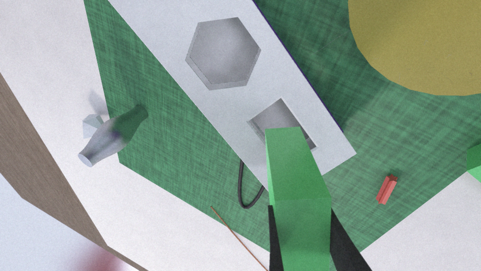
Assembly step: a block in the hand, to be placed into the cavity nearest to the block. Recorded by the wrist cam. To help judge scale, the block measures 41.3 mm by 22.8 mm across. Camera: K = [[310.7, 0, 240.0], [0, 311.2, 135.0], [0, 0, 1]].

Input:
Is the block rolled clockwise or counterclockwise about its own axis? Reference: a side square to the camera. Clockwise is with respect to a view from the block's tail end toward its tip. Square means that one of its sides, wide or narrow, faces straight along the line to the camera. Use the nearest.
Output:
Clockwise

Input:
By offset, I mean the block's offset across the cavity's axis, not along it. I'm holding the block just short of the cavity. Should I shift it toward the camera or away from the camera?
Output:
I should shift it toward the camera.

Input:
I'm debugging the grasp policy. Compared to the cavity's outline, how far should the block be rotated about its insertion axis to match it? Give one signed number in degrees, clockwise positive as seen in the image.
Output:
-33°

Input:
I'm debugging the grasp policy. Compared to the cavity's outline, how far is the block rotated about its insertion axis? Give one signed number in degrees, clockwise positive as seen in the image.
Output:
33°

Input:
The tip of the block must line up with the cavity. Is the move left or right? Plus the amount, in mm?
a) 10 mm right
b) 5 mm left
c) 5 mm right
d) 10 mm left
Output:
c

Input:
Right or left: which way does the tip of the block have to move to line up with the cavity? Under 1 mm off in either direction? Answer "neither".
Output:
Right

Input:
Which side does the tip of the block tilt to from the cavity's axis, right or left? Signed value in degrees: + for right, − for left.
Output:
2

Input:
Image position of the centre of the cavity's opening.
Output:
(283, 134)

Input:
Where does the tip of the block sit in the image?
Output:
(283, 156)

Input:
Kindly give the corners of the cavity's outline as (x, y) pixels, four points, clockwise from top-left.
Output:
(248, 121), (281, 98), (316, 147), (285, 167)

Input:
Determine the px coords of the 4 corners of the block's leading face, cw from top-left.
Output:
(264, 128), (299, 126), (300, 182), (267, 183)

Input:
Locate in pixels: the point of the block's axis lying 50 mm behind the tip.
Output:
(292, 197)

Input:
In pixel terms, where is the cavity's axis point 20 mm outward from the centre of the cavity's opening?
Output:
(287, 145)

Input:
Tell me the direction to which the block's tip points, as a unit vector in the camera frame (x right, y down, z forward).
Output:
[0.03, -0.37, 0.93]

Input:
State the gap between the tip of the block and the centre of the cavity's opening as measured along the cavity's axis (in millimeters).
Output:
24 mm

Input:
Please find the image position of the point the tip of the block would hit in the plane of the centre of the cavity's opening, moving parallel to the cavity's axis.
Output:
(278, 142)

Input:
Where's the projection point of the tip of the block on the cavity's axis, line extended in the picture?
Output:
(287, 147)

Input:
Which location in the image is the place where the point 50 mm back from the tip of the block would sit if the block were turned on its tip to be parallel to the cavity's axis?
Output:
(295, 196)
